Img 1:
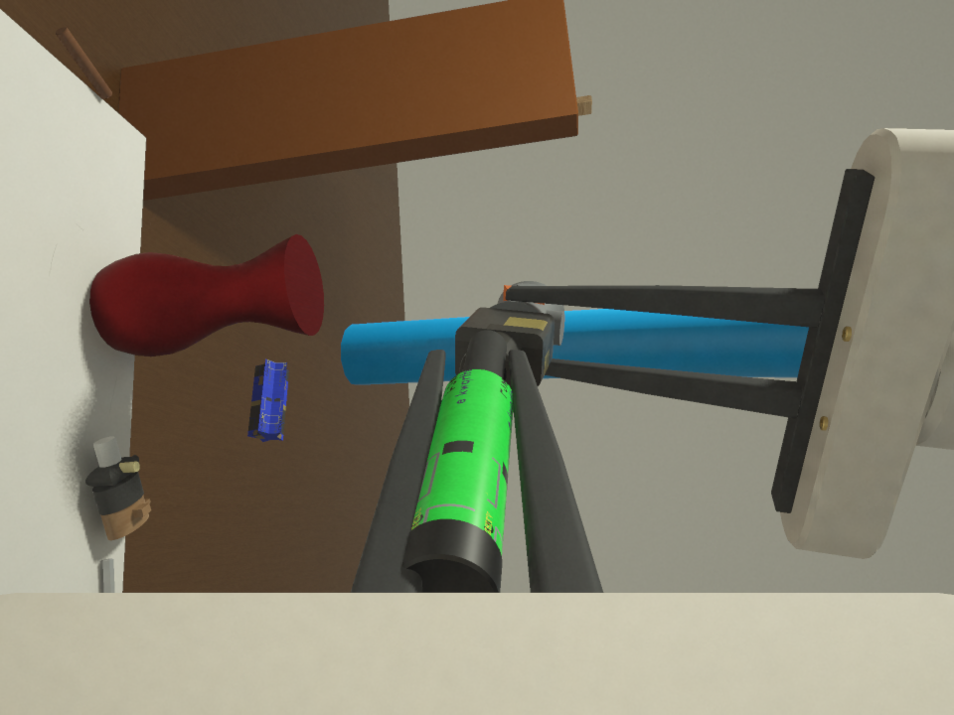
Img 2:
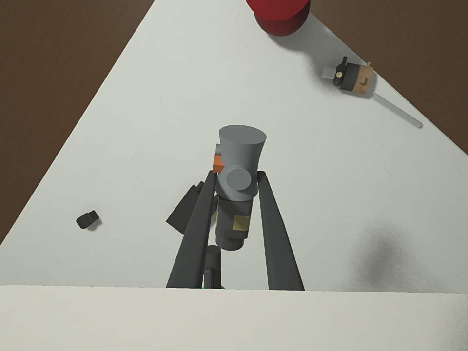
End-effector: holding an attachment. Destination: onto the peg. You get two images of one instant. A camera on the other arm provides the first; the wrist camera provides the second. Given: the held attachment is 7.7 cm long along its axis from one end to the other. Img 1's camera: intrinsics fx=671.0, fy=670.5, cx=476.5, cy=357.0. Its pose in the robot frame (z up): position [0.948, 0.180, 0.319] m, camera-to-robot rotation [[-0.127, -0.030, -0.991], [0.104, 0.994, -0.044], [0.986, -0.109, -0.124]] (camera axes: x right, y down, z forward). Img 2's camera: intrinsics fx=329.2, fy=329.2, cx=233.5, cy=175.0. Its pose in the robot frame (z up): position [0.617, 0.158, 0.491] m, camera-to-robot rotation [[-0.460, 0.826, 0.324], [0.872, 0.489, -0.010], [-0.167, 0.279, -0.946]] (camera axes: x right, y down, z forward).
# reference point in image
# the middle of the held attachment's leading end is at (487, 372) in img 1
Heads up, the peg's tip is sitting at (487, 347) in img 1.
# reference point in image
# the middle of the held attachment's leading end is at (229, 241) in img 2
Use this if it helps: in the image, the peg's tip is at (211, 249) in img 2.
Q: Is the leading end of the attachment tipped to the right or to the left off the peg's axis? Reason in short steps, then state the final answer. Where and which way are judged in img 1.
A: Leading end at (487, 372)
50 mm back along its center line: (517, 329)
If it were straight, that would be at (496, 315)
The difference has a component of 23.2 px to the right
At about 2.51 px/mm, that's 23.2 / 2.51 = 9.2 mm
Its tail end leans asin(9.2 / 50) = 11° that way, so its leading end points to the left
Answer: Left
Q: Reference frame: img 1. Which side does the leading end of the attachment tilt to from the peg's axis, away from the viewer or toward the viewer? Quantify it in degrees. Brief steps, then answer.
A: Leading end at (487, 372)
50 mm back along its center line: (517, 329)
If it were straight, that would be at (496, 315)
The difference has a component of 9.0 px away from the viewer
At about 2.31 px/mm, that's 9.0 / 2.31 = 3.9 mm
Its tail end leans asin(3.9 / 50) = 4° that way, so its leading end points toward the viewer
Answer: Toward, 4 deg
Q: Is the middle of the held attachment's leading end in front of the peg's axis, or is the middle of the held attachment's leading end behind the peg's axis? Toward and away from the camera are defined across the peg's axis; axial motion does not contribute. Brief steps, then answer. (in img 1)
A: Img 1: leading end at (487, 372), peg at (487, 347)
Img 2: leading end at (229, 241), peg at (211, 249)
Let g be the gap along the axis, d the offset away from img 1's camera, and s the offset to the right in img 1
s ≈ 1.2 mm
In img 1 it looks -8.3 mm out along the axis: 0.43 g - 0.9 d + 0.01 s = -8.3
In img 2 it looks 4.8 mm out along the axis: 0.86 g + 0.03 d - 0.51 s = 4.8
Solving: g = 5.9 mm, d = 12.0 mm
Answer: Behind
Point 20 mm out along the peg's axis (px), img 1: (492, 322)
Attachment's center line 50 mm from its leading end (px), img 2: (237, 176)
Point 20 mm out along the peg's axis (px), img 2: (211, 222)
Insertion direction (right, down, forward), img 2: [0.00, 0.95, 0.31]
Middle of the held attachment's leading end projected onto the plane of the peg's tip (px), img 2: (229, 249)
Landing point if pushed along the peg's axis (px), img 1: (485, 381)
